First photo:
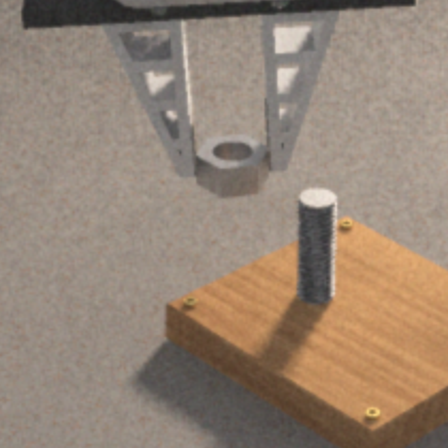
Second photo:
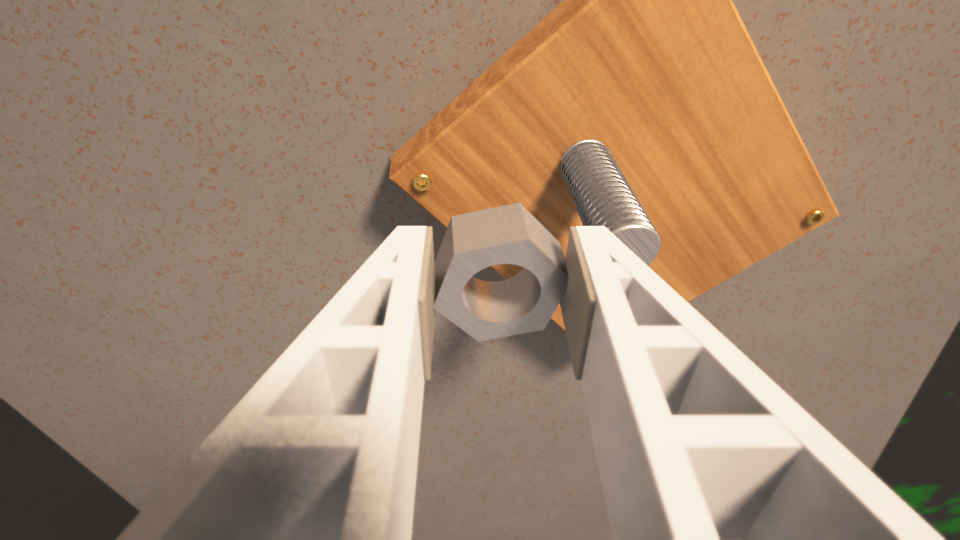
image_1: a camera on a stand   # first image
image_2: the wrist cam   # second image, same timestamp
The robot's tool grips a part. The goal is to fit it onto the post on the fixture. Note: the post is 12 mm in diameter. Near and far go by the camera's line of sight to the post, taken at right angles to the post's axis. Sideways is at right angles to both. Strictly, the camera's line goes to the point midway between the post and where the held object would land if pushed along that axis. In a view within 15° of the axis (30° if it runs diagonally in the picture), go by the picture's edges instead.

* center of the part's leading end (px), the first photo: (233, 180)
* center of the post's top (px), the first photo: (317, 197)
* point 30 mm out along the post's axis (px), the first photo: (319, 109)
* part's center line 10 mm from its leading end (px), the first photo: (232, 151)
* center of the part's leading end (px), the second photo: (495, 254)
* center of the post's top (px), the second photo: (629, 251)
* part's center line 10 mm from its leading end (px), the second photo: (501, 293)
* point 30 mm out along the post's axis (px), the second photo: (694, 381)
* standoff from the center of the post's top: 4 mm
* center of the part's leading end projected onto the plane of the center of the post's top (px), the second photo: (493, 241)
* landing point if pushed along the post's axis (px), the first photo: (233, 192)
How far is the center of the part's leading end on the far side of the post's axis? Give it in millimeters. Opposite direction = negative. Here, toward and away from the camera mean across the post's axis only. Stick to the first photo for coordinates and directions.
3
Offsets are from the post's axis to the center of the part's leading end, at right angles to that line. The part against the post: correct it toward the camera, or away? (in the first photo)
toward the camera
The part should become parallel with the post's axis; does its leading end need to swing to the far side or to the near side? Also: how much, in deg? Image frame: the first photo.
0°
